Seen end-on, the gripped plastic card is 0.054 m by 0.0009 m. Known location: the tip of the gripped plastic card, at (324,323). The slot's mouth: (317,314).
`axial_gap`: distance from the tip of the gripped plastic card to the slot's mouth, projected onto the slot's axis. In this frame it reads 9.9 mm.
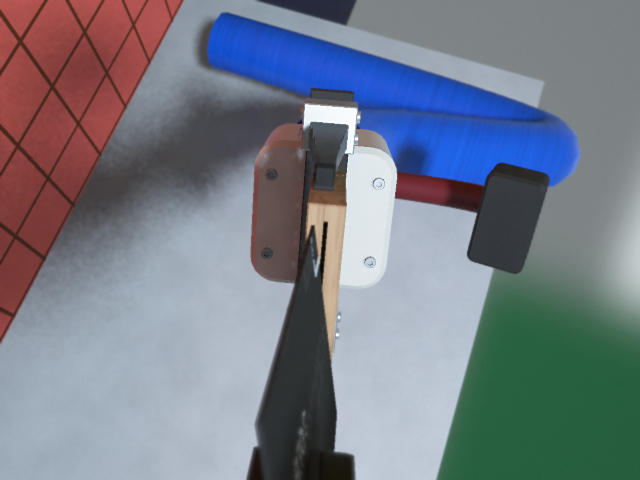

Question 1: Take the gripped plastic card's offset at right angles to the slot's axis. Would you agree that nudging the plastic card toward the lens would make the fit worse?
Yes
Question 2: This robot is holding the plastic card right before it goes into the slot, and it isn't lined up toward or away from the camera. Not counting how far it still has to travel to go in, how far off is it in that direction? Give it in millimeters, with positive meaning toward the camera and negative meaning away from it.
+2.4 mm
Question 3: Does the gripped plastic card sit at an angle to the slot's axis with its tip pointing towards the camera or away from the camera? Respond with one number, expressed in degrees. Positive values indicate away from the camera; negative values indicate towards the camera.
0.9
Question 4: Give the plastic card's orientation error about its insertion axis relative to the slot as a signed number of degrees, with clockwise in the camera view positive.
-11.0°
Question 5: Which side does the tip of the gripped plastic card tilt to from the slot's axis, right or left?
Right
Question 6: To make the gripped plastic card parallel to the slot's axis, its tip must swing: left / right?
Left
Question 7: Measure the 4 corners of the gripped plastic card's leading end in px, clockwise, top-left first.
(311,230), (315,229), (336,408), (333,409)
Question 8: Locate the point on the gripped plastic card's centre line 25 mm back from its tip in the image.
(318,371)
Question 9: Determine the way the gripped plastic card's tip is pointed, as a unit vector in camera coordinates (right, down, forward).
[0.06, -0.30, 0.95]
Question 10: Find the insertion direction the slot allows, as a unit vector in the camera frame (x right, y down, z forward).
[0.03, -0.32, 0.95]
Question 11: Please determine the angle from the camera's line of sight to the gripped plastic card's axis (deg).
25.3
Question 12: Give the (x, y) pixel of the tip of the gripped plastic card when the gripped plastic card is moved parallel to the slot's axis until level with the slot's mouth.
(325,307)
